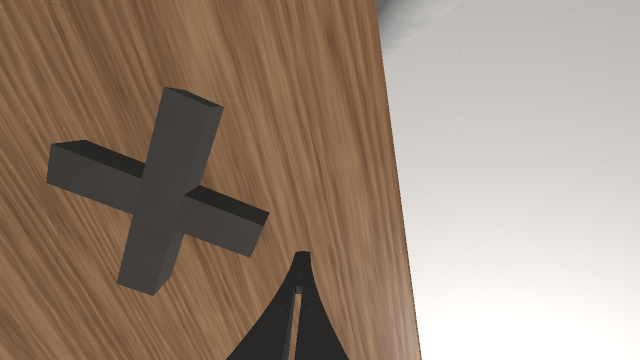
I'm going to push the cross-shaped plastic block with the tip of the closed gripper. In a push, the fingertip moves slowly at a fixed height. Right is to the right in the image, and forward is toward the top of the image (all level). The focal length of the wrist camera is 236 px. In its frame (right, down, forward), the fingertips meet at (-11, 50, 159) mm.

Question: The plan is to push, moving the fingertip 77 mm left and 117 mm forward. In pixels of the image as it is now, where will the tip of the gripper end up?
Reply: (153, 63)

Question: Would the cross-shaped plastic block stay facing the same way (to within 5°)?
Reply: No
